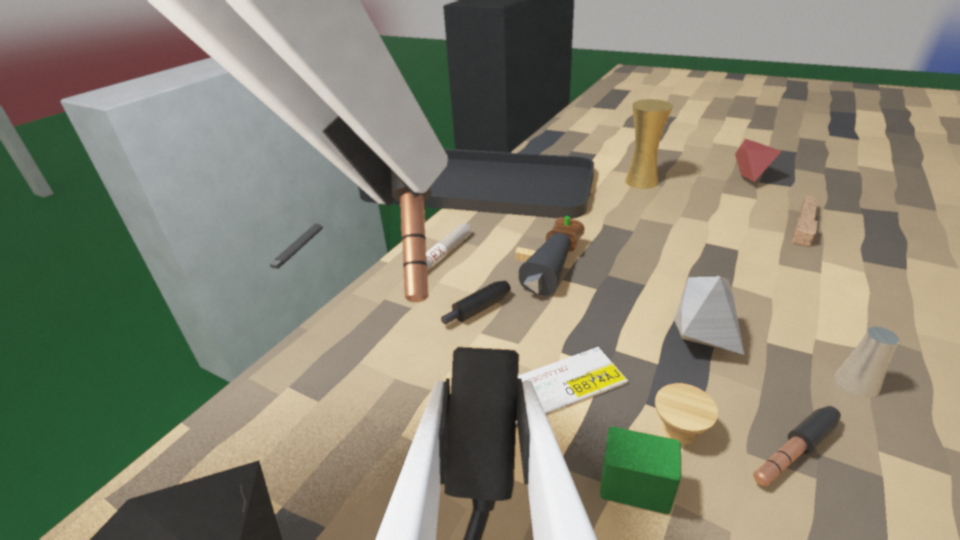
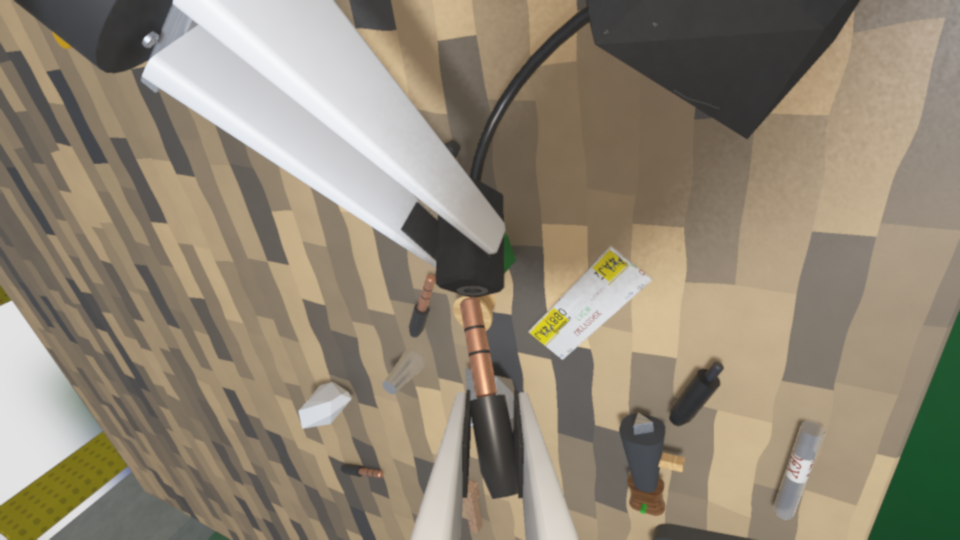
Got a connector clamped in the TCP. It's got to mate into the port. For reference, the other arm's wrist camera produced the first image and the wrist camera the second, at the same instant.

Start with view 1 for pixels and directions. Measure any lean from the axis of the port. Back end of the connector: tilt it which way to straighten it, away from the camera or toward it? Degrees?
Toward the camera, 8°
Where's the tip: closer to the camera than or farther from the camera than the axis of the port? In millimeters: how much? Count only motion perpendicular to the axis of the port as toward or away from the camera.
18.4 mm closer
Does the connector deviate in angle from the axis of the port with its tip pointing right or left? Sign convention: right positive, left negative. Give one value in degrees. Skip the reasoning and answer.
+7
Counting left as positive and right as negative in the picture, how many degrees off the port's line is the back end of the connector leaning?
7°
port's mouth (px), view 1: [491, 348]
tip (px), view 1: [416, 300]
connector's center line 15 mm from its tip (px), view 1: [414, 246]
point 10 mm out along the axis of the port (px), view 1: [493, 314]
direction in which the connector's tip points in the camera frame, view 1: [0.08, 0.96, -0.28]
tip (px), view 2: [469, 299]
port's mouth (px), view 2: [472, 290]
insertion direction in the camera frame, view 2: [0.01, -0.95, 0.32]
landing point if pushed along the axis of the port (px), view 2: [469, 265]
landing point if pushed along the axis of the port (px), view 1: [413, 343]
